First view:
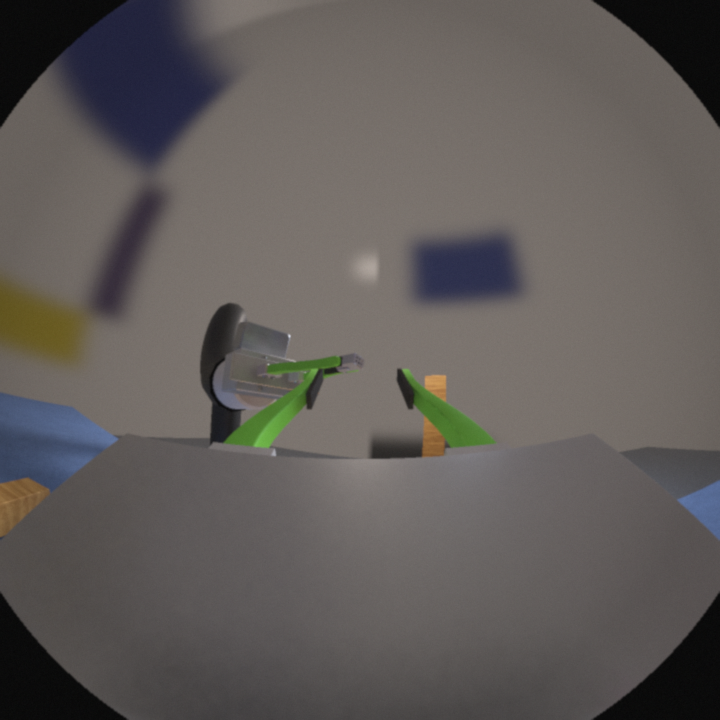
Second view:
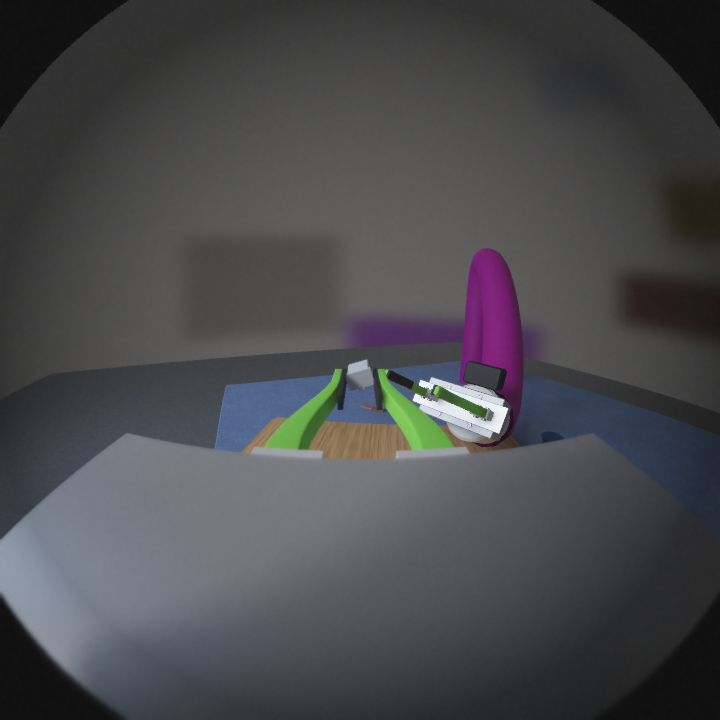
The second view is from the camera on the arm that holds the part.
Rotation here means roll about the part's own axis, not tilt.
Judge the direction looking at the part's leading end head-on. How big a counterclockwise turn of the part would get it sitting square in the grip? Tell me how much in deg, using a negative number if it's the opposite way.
17

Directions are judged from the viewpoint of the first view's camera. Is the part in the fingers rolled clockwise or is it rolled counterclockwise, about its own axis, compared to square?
Clockwise

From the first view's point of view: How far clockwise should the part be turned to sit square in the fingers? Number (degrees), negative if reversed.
-17

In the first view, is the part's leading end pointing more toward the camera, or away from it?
Toward
